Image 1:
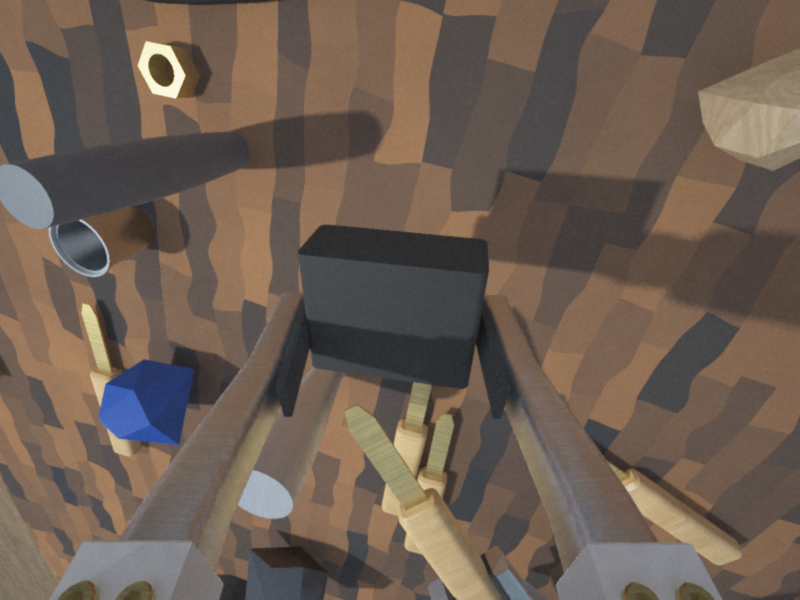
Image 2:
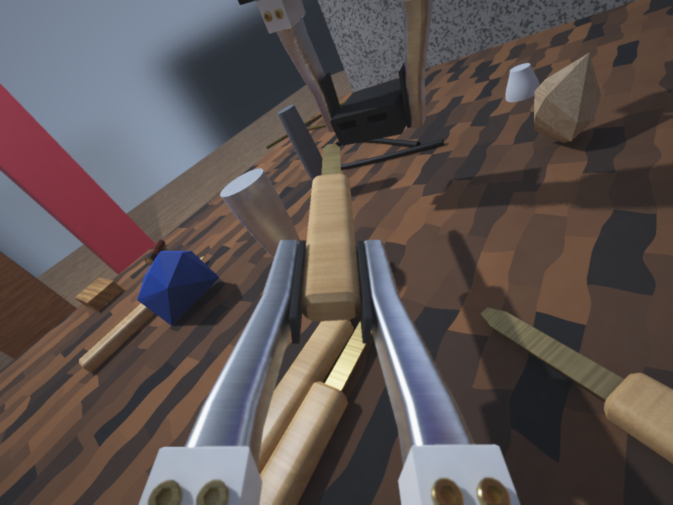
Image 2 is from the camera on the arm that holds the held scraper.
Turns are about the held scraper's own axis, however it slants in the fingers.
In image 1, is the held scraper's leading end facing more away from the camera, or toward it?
toward
